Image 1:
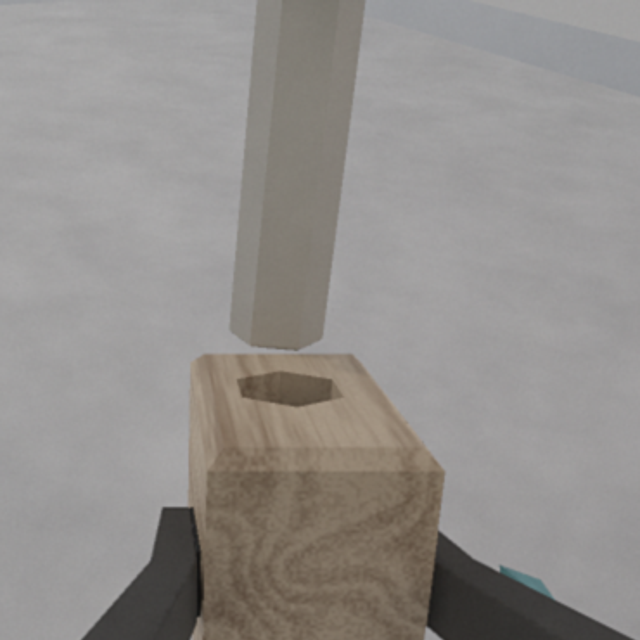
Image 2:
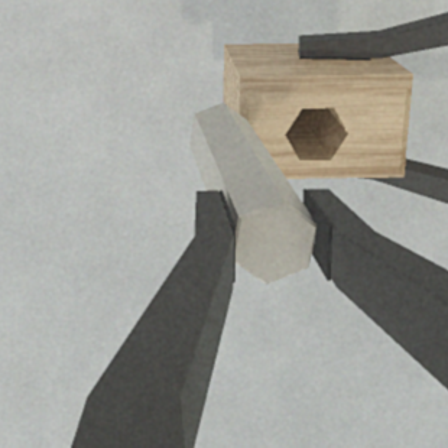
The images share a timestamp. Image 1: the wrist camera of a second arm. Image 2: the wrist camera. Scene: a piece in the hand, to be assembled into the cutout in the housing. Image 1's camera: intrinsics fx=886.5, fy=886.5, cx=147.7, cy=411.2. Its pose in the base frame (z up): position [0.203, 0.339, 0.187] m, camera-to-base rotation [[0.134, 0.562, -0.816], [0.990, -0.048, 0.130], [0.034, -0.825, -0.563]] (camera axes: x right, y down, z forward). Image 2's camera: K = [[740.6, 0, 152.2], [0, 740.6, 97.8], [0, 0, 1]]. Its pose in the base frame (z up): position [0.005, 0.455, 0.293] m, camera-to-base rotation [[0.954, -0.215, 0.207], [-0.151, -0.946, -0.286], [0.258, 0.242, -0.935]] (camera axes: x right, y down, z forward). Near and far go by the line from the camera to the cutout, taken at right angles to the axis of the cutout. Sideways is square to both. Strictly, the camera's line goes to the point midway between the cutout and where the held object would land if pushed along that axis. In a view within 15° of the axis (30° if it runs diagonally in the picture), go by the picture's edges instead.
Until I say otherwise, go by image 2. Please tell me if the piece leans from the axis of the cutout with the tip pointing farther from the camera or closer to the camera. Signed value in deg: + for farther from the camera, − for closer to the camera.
+1.2

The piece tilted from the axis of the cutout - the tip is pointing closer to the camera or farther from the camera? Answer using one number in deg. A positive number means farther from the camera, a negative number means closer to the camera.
+1.2

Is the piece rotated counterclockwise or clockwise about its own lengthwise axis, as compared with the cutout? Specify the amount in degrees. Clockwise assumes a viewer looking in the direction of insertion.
counterclockwise, 20.6°

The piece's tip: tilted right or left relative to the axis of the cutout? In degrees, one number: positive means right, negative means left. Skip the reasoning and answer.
-3.5

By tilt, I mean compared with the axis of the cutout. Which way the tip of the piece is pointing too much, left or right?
It points too much to the left.

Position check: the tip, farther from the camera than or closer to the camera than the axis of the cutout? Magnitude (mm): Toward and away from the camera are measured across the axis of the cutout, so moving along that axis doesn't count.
closer, 13.7 mm

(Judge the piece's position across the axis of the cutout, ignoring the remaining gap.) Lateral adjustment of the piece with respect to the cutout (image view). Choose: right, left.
Right

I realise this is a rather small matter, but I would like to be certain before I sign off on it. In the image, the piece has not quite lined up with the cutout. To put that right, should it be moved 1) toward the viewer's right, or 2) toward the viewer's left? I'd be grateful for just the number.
1
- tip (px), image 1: [275, 337]
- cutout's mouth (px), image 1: [288, 388]
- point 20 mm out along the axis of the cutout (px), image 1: [295, 260]
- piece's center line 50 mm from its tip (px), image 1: [305, 47]
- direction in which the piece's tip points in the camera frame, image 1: [-0.05, 0.92, 0.39]
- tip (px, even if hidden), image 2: [218, 131]
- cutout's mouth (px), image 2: [316, 134]
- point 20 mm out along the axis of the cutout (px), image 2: [334, 160]
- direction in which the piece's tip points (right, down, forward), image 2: [-0.06, -0.24, 0.97]
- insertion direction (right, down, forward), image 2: [-0.01, -0.29, 0.96]
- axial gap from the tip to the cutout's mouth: 0.6 mm
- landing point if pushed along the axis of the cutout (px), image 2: [217, 130]
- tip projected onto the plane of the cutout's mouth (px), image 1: [275, 340]
